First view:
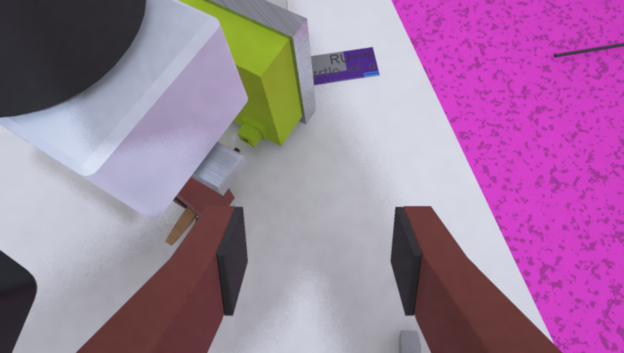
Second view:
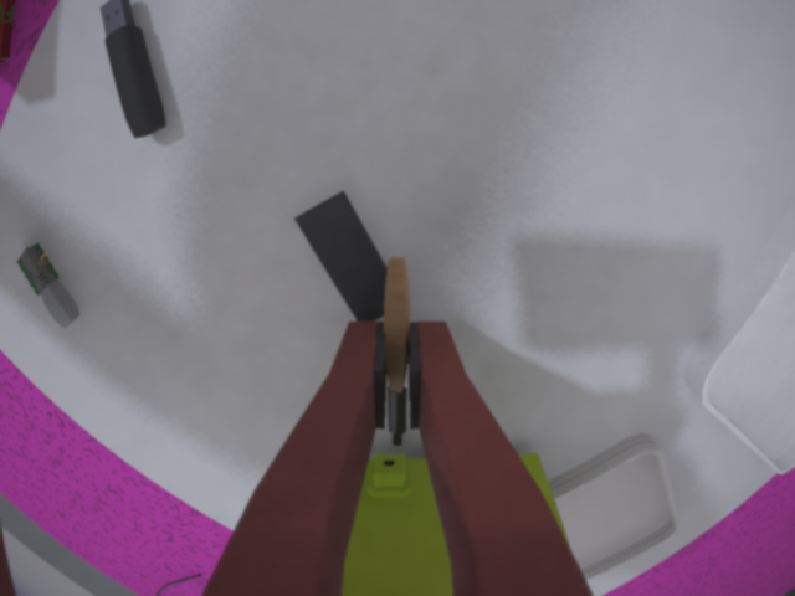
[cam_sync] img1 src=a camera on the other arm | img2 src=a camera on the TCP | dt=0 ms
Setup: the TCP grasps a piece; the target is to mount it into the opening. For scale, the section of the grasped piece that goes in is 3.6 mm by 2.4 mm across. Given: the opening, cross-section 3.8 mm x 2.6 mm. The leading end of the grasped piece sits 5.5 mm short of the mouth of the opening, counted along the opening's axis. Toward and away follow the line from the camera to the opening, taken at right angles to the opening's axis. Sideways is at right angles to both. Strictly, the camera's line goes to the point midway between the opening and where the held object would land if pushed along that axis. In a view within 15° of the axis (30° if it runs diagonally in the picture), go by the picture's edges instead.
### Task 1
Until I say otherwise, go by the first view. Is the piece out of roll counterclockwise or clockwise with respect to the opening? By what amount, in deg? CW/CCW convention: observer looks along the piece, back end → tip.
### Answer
Can't tell exactly from this view: somewhere between 29 degrees clockwise and 5 degrees counterclockwise. I'd look again from closer, or from another side.
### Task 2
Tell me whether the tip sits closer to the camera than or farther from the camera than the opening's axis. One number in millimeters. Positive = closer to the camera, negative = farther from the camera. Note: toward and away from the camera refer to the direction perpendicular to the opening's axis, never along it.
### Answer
-4.8
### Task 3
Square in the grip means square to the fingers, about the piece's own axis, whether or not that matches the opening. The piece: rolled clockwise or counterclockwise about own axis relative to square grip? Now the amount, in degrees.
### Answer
Unclear from this view: probably between 21 degrees clockwise and 14 degrees counterclockwise. I'd look again from closer, or from another side.
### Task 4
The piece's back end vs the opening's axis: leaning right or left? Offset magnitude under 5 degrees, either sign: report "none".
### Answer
none
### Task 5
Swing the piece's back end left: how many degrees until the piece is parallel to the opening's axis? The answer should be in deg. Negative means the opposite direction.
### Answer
0
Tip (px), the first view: (237, 149)
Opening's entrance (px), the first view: (245, 140)
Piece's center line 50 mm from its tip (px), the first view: (184, 221)
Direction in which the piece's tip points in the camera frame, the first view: [0.51, -0.81, 0.30]
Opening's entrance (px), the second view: (389, 462)
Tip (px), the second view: (397, 443)
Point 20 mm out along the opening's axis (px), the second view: (388, 419)
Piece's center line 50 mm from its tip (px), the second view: (397, 307)
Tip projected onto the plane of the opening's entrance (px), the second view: (397, 454)
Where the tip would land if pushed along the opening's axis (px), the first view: (243, 141)
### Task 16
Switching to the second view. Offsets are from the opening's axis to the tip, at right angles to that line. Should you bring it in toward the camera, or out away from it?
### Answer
In toward the camera
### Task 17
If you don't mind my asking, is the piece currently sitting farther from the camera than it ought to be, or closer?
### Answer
farther
